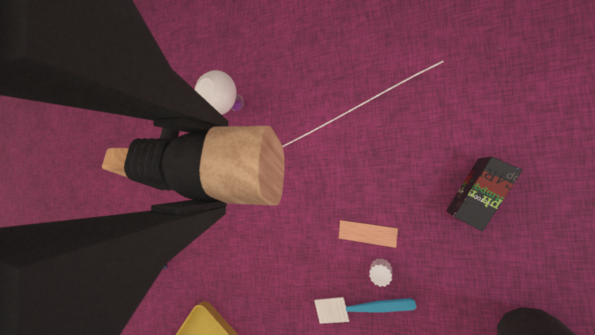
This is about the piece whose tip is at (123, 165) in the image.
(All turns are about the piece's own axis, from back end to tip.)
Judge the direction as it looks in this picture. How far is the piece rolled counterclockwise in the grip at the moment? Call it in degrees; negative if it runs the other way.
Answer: -17
